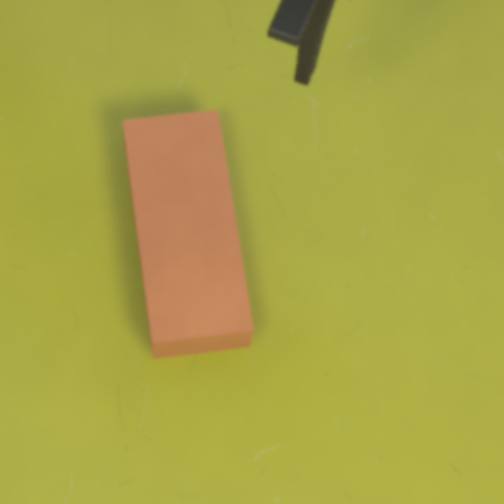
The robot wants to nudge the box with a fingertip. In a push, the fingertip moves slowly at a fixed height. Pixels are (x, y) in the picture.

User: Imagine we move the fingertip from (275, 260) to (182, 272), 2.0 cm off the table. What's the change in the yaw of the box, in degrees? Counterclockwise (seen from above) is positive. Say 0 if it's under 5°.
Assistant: -25
